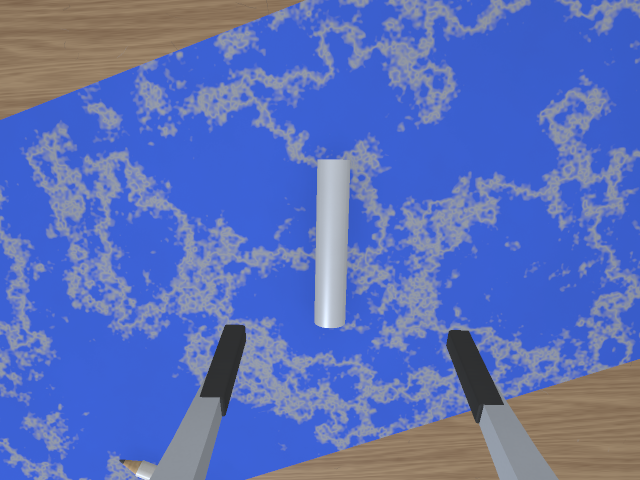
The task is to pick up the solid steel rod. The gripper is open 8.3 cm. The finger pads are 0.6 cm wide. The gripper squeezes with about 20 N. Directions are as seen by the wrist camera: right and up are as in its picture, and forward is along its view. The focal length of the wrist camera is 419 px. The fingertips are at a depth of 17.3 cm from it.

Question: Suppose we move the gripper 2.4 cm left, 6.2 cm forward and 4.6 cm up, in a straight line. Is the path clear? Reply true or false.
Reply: true
